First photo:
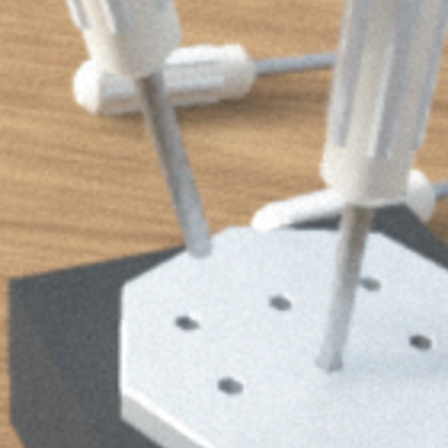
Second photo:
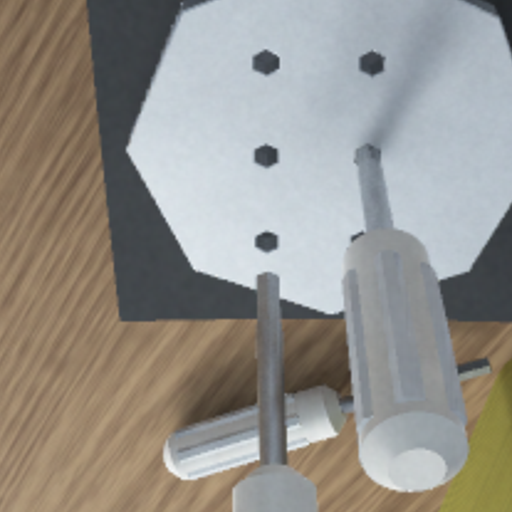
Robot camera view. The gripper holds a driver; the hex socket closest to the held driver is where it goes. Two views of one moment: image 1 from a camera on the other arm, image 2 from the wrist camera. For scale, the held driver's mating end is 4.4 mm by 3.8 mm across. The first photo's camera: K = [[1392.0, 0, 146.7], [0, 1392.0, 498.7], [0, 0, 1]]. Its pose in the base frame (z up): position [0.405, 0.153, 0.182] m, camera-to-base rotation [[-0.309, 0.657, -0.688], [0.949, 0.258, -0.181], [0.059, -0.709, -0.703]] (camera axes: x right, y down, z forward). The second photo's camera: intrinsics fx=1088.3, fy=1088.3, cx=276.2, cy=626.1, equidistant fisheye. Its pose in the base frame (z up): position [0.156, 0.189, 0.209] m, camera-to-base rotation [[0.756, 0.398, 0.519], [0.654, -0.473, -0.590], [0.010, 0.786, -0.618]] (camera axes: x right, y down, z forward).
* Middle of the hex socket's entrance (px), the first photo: (187, 322)
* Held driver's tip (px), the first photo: (202, 251)
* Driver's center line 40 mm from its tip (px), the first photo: (137, 45)
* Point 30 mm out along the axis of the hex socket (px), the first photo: (203, 164)
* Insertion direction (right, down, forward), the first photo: [-0.06, 0.71, 0.70]
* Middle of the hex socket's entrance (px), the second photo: (267, 242)
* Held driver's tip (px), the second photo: (267, 277)
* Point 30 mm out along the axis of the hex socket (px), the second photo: (268, 340)
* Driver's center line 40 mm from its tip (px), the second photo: (274, 490)
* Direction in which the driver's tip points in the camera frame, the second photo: [-0.03, -0.95, 0.31]
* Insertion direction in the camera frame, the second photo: [-0.01, -0.79, 0.62]
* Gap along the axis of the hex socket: 13.9 mm
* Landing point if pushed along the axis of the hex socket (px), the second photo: (267, 235)
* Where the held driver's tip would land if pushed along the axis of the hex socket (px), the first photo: (195, 320)
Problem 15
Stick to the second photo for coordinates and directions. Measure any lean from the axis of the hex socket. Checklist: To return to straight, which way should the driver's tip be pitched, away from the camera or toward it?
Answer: The tip should be pitched 20° away from the camera.
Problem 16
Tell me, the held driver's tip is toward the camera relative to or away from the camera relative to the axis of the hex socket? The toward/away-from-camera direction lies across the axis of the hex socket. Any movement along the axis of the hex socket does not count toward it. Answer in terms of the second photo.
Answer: Toward
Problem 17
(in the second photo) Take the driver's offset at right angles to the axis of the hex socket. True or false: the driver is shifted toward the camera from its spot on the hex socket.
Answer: True
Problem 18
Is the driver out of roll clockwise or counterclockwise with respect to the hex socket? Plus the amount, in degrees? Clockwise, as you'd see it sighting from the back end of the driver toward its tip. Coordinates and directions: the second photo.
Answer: Hard to tell from this view: somewhere between 11° clockwise and 18° counterclockwise. A closer look or another angle would help.
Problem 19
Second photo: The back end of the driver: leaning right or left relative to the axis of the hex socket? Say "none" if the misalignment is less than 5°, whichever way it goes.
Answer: none
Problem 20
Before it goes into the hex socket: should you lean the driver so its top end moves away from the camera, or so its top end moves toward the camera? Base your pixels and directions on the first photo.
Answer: away
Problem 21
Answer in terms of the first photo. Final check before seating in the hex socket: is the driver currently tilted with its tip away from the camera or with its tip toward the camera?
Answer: It is tilted with its tip 11° away from the camera.
